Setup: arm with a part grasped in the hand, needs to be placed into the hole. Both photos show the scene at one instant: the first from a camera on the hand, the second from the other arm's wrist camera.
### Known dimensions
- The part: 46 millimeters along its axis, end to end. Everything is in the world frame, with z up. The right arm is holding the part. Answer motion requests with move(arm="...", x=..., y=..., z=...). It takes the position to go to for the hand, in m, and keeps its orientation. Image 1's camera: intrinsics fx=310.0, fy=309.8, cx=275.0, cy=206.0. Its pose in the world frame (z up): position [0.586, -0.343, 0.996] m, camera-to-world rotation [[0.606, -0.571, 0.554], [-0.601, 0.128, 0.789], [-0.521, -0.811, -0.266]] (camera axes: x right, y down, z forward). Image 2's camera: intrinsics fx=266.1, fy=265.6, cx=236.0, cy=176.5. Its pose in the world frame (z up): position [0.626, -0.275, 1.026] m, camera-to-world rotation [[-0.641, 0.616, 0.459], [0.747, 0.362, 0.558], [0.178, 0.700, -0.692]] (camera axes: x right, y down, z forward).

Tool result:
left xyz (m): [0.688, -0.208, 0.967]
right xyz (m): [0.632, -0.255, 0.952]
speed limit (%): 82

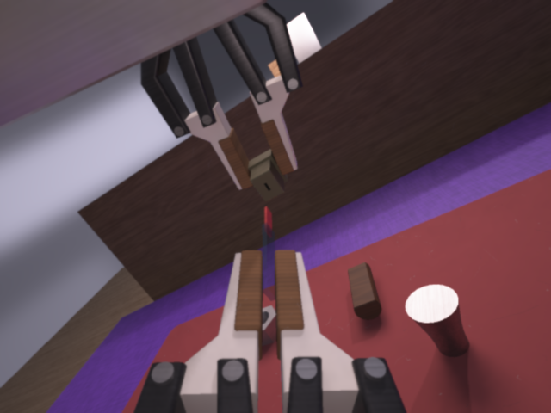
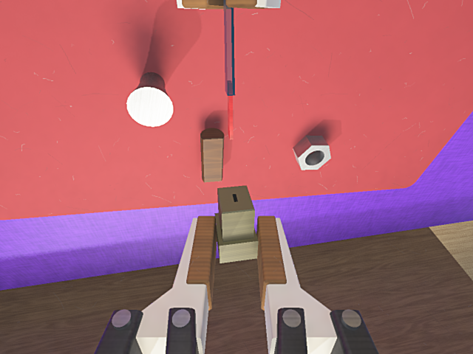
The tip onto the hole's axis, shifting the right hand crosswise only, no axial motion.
move(arm="right", x=0.631, y=-0.254, z=0.951)
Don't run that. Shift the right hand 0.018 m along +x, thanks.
move(arm="right", x=0.650, y=-0.255, z=0.952)
